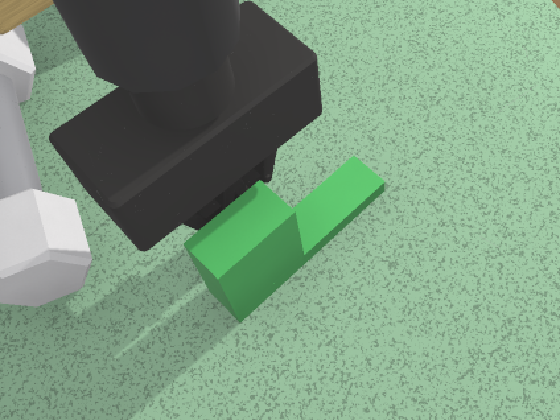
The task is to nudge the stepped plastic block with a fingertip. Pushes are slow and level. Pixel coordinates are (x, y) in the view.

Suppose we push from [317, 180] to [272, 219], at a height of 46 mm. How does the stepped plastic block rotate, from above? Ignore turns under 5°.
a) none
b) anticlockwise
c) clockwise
a
